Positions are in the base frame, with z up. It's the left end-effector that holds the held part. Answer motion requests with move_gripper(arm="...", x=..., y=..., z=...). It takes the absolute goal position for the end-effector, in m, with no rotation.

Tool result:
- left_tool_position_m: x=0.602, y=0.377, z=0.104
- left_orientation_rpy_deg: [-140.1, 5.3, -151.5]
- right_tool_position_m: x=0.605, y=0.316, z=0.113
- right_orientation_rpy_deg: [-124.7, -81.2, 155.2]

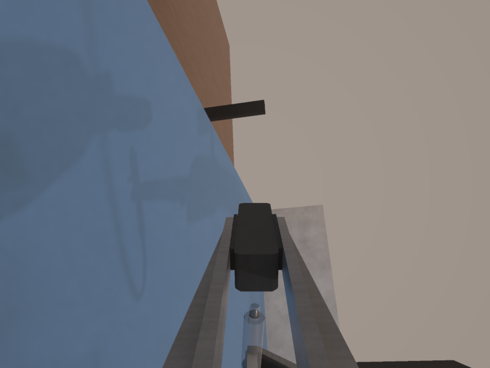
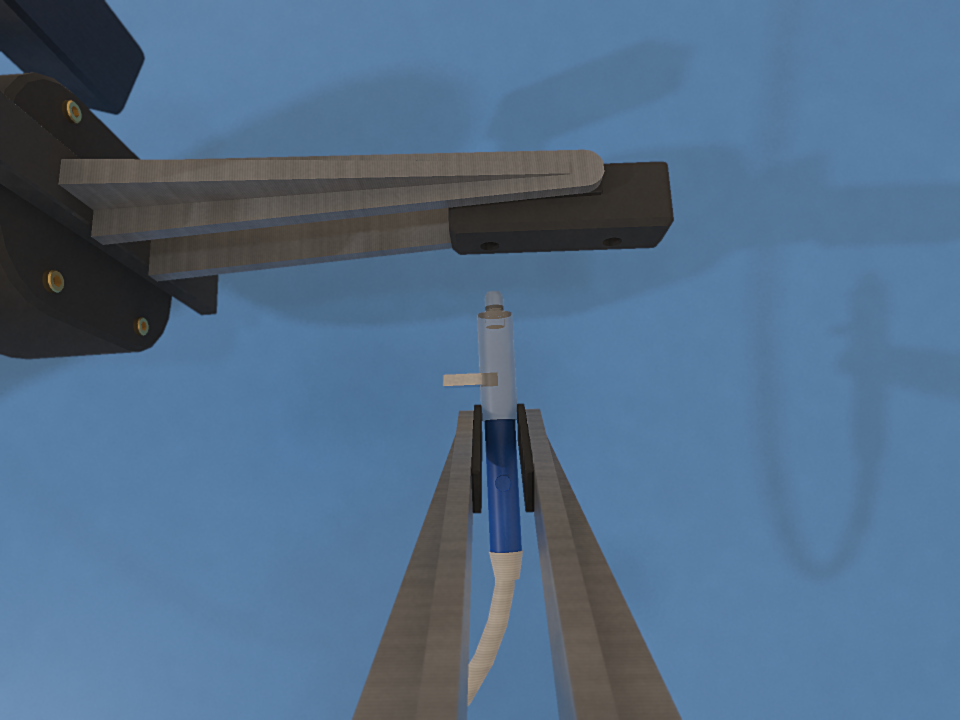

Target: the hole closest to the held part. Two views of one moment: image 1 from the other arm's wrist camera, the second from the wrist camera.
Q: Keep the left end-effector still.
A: move_gripper(arm="left", x=0.602, y=0.377, z=0.104)
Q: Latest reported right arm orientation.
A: [-124.7, -81.2, 155.2]
